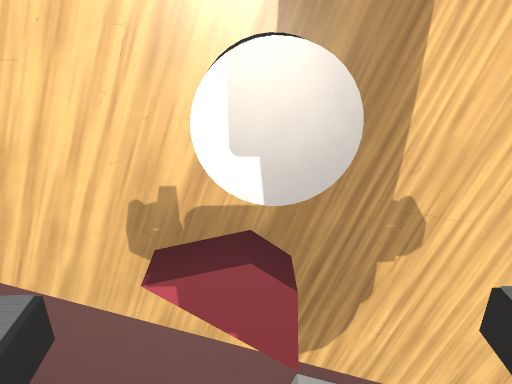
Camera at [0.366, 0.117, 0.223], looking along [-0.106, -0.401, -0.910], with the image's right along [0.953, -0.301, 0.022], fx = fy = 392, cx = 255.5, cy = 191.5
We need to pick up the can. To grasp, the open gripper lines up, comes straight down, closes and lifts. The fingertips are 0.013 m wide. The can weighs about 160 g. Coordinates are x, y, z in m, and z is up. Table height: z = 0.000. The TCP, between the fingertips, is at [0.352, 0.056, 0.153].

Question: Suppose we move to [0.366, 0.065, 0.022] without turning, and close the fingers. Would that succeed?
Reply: Yes
